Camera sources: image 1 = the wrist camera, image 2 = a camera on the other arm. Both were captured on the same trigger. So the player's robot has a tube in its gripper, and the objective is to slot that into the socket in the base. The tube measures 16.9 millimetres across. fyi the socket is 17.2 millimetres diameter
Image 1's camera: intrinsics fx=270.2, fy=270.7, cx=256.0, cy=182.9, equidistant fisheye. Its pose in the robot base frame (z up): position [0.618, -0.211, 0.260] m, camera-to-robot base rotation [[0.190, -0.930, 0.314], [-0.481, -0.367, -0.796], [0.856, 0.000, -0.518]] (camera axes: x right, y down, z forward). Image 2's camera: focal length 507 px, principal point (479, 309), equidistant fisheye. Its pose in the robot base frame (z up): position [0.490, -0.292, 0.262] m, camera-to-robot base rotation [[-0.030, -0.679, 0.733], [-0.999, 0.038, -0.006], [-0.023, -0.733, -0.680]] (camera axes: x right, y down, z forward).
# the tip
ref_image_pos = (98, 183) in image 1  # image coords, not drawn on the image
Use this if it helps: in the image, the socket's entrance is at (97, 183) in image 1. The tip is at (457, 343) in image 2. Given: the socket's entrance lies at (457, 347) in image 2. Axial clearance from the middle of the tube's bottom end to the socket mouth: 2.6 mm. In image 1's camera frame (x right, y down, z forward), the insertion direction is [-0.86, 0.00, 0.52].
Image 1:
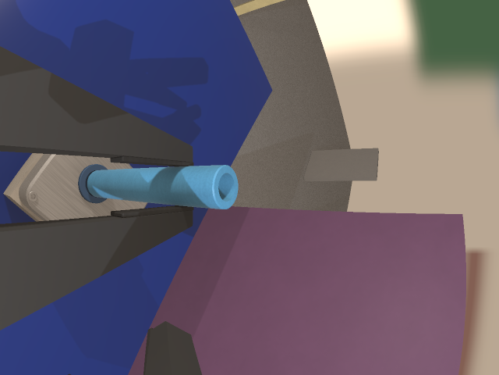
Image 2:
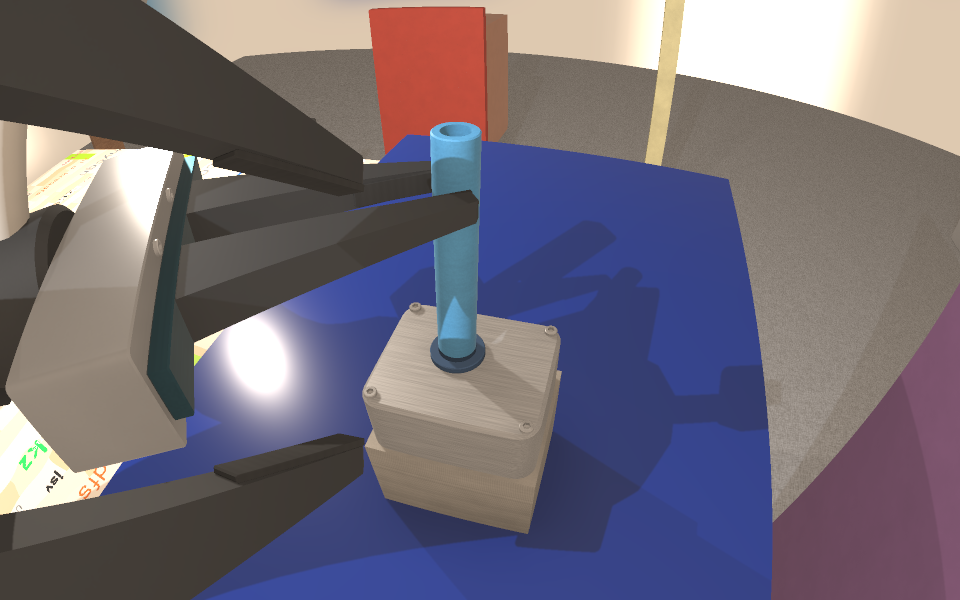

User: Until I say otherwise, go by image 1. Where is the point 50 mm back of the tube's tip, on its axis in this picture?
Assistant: (144, 185)
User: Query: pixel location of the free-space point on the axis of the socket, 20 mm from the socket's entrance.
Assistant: (110, 183)
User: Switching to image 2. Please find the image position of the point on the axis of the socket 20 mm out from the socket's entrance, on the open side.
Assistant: (454, 315)
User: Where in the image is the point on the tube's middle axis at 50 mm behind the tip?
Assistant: (456, 253)
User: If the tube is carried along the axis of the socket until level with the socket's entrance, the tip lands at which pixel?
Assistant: (457, 347)
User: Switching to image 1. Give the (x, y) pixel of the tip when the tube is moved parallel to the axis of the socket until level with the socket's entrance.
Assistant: (97, 183)
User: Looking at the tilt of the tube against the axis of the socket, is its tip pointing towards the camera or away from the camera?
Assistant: towards
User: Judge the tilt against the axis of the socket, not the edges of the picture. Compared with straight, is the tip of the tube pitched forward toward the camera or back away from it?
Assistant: The tip is pitched forward toward the camera.
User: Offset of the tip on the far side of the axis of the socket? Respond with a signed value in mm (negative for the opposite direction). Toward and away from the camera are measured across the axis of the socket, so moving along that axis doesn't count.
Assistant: 0.0
